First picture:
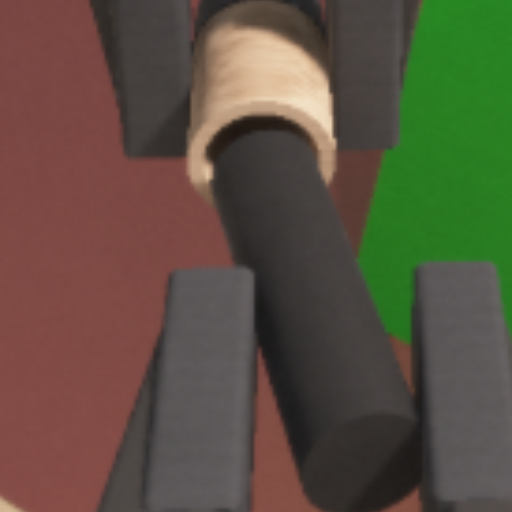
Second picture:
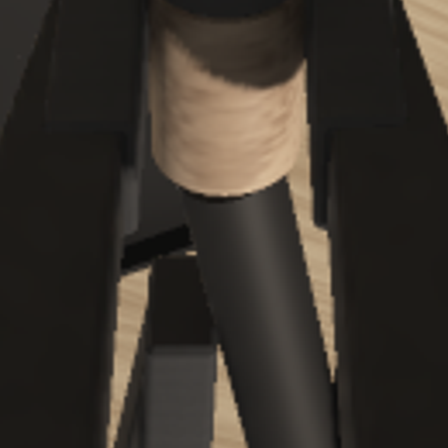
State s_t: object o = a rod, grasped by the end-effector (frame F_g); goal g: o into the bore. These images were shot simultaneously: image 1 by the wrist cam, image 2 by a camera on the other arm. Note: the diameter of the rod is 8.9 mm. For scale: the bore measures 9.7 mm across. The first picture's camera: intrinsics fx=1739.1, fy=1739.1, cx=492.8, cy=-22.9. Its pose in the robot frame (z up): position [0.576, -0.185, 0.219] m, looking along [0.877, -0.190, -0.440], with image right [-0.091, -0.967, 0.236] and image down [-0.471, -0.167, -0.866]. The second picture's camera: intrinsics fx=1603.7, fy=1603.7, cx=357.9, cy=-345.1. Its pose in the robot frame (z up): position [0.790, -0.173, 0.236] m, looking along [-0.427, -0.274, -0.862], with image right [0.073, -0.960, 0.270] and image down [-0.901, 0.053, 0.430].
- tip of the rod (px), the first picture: (264, 175)
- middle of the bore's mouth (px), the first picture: (261, 162)
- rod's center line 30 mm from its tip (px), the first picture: (351, 421)
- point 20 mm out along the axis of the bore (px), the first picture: (264, 318)
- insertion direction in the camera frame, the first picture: [-0.12, -0.48, 0.87]
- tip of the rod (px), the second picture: (228, 162)
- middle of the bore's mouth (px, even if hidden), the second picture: (226, 140)
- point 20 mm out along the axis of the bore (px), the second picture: (225, 316)
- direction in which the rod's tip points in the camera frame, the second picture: [-0.15, -0.89, -0.44]
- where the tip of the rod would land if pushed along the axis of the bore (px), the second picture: (228, 141)
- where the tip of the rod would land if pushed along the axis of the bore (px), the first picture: (263, 160)
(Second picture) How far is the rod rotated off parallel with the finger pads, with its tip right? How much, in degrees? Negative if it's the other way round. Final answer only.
-13
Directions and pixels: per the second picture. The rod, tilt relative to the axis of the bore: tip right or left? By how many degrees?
left, 11 degrees
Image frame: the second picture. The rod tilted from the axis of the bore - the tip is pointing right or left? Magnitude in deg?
left, 11 degrees
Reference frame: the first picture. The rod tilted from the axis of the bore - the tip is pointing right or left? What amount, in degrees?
left, 11 degrees
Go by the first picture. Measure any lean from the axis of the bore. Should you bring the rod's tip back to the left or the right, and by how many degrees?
The right, 11°
